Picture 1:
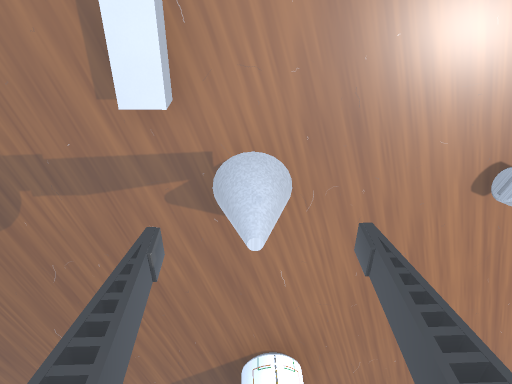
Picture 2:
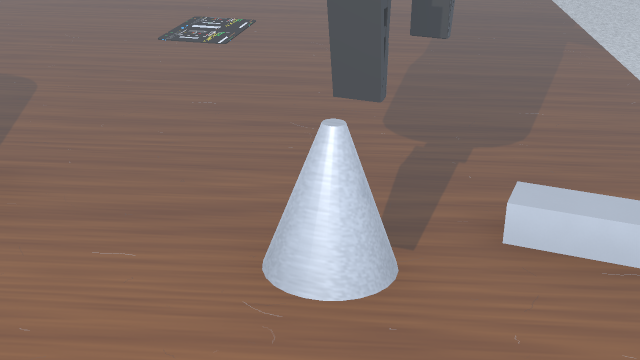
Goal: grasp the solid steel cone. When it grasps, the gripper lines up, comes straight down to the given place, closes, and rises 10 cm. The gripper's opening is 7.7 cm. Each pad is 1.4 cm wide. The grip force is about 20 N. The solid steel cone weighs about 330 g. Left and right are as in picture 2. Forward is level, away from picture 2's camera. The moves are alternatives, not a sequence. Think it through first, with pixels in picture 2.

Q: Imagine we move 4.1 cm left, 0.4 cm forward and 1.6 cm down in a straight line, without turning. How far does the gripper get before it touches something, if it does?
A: Path of the gripper's tip: [399, 62] to [273, 104]
Height above the table: 7.9 cm to 6.3 cm
Nothing is in the way.
Answer: All the way

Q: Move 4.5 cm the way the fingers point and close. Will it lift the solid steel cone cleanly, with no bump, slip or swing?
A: Open fingertips: [356, 238] and [420, 154]
Their height above the table: 3.4 cm
Way in: clear.
Between the pads: nothing. They close 0.3 cm to the side of it.
Answer: No
